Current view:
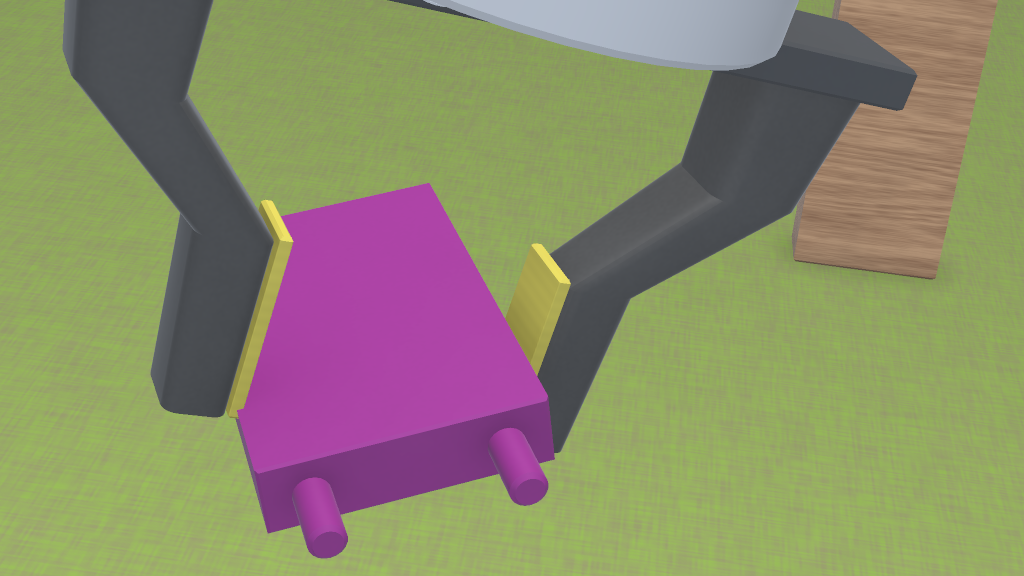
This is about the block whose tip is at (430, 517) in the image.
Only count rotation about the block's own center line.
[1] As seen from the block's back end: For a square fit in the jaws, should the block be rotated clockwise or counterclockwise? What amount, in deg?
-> counterclockwise, 25 degrees
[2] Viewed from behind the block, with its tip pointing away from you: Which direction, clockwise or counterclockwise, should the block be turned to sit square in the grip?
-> counterclockwise
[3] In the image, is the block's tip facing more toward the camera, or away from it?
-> toward
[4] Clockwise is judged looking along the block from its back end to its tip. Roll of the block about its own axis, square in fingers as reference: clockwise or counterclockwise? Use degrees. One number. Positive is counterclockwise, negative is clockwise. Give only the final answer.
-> -25
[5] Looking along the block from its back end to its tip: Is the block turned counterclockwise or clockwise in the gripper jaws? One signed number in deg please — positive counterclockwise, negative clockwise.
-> -25
